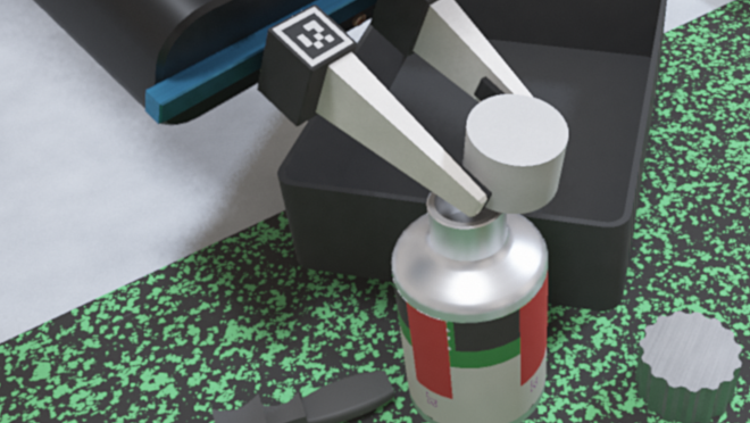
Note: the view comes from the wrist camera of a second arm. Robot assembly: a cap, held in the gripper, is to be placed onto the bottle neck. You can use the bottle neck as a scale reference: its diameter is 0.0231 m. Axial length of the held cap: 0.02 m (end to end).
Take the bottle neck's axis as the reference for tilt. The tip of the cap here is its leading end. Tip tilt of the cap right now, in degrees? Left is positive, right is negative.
+6°
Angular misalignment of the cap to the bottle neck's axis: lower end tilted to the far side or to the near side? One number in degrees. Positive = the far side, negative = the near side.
7
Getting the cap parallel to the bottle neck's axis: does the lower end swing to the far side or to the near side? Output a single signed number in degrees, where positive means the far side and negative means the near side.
-7
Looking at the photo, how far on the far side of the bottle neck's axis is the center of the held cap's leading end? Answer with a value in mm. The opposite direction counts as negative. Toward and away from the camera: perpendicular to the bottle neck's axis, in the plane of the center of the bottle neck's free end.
4
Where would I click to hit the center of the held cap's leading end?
(510, 177)
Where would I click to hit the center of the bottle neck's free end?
(466, 200)
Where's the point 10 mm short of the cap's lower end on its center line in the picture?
(513, 153)
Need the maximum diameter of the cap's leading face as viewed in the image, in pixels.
96
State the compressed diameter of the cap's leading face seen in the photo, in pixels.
70
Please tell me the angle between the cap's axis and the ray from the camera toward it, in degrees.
43
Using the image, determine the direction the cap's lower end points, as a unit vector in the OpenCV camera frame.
[-0.13, 0.67, 0.73]
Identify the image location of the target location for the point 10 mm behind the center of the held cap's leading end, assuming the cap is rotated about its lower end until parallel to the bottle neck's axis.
(509, 150)
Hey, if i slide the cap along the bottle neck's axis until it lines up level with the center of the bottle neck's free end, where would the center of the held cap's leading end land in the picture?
(510, 190)
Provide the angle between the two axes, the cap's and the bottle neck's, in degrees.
9
